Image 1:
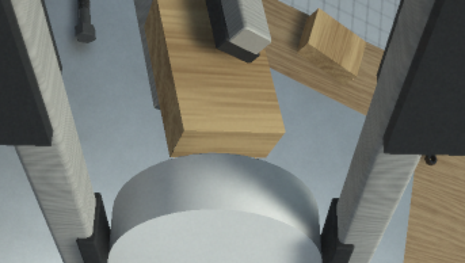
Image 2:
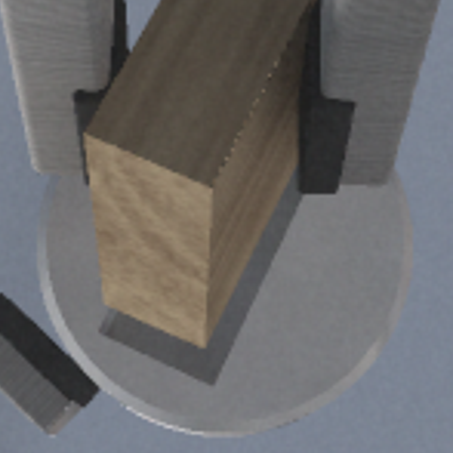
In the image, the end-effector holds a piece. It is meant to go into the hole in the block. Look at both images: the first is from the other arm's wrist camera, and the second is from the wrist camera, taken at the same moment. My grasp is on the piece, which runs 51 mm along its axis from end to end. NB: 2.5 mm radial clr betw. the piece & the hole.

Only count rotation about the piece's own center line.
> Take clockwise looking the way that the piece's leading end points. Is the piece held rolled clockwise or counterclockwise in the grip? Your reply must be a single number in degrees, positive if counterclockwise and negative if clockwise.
-23
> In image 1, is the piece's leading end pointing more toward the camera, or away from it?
Toward
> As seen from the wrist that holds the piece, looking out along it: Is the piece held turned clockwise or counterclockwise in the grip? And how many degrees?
23° clockwise
